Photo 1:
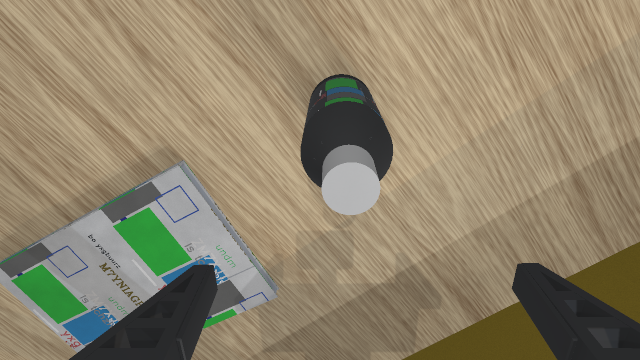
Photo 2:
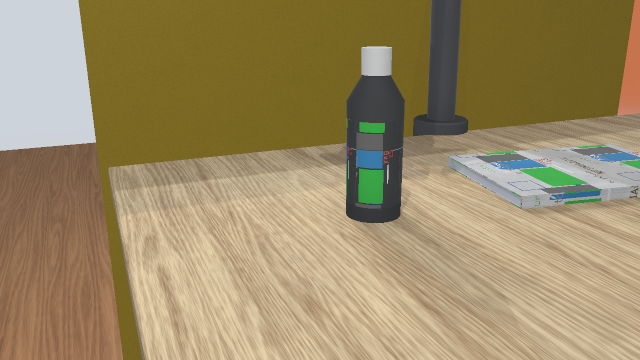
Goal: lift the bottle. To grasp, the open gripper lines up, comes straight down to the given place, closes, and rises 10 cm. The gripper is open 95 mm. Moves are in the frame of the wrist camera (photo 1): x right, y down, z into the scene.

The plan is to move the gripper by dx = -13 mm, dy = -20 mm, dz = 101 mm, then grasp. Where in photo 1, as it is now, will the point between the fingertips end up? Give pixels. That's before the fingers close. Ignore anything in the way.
(321, 198)

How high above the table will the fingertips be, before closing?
129 mm

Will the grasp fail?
Yes
